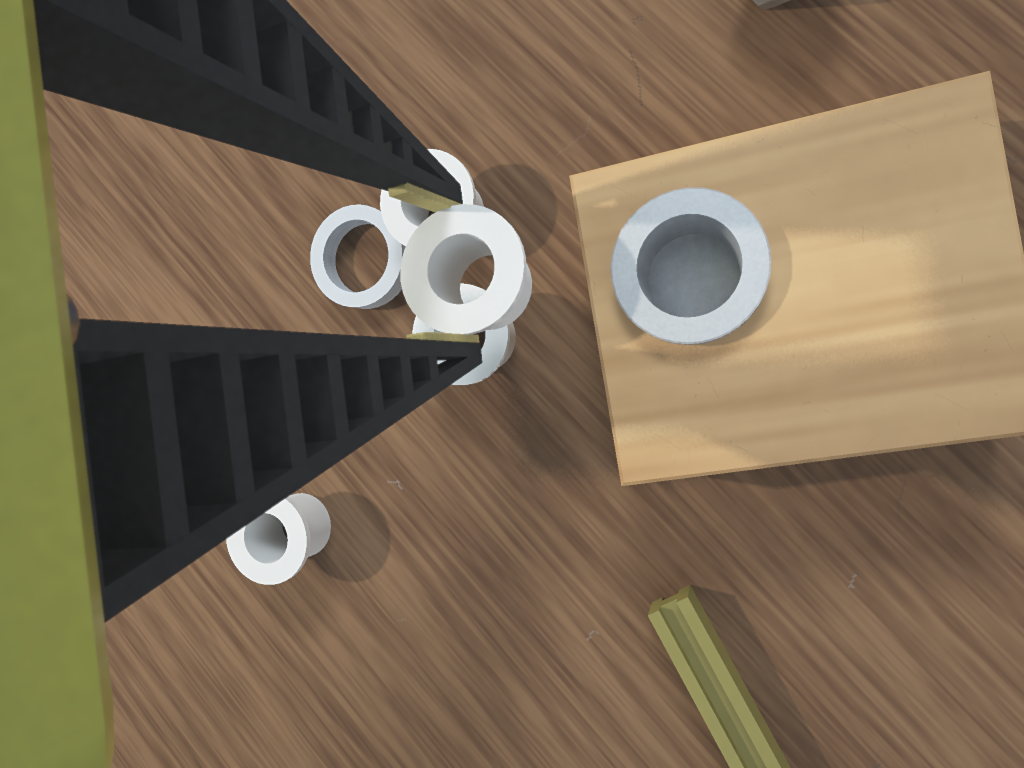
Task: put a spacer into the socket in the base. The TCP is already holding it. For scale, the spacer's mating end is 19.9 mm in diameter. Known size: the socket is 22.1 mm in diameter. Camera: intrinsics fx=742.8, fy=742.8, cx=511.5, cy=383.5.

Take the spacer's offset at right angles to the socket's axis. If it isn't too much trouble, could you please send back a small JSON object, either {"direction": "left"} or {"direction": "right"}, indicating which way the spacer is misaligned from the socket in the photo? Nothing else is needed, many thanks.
{"direction": "left"}
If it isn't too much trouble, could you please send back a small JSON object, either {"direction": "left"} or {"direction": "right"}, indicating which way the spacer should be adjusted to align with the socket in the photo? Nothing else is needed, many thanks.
{"direction": "right"}
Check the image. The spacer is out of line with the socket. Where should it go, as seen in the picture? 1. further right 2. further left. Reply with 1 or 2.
1
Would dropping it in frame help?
No
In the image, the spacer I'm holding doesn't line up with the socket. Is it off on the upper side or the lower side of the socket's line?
lower
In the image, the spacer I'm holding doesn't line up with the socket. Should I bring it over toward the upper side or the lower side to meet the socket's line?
upper
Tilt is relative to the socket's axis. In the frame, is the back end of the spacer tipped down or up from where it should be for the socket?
up
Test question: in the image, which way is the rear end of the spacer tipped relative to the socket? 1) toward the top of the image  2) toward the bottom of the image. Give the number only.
1
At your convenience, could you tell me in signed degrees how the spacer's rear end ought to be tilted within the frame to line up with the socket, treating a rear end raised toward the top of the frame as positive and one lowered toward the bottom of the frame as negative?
-5°
